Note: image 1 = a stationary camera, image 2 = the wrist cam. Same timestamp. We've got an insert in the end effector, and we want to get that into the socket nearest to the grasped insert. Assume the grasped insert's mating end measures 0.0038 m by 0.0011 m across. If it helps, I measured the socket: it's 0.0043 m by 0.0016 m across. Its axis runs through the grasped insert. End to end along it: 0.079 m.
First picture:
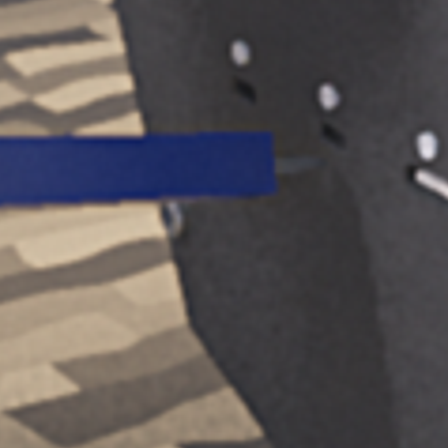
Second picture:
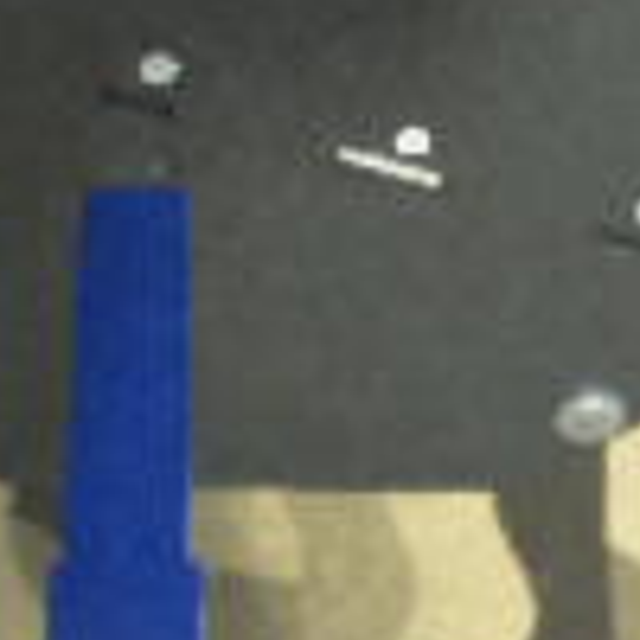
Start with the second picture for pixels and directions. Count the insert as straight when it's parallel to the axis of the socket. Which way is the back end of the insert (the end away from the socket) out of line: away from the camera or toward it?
Toward it

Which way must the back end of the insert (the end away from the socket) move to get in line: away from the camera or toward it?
Away from the camera

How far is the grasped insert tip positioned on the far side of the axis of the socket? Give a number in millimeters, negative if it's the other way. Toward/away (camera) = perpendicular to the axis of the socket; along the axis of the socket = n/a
2.2

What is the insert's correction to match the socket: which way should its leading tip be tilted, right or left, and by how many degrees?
Right, 2 degrees

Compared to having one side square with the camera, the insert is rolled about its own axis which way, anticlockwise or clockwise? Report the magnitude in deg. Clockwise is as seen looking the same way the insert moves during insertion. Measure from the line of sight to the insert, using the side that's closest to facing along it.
Unclear from this view: probably between 26° clockwise and 9° anticlockwise. I'd look again from closer, or from another side.

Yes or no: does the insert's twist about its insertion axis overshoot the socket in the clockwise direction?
No

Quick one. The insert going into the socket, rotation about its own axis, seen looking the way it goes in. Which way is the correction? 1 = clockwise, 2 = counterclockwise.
1
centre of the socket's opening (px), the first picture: [332, 136]
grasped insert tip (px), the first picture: [322, 164]
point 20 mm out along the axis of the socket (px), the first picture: [136, 179]
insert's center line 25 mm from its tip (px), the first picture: [74, 172]
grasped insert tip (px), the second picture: [138, 150]
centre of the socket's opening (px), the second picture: [138, 106]
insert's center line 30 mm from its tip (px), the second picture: [129, 513]
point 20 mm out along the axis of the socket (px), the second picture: [114, 372]
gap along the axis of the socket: 1.6 mm
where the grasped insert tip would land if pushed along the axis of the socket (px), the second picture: [139, 131]
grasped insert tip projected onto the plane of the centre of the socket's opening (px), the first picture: [337, 160]

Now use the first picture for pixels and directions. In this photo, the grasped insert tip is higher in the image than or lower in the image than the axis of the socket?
lower

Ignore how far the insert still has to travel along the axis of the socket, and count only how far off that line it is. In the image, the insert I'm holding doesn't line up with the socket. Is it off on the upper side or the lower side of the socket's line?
lower

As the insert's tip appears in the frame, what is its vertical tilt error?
Tip tilted down

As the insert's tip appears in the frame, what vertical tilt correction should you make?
Tip tilted up
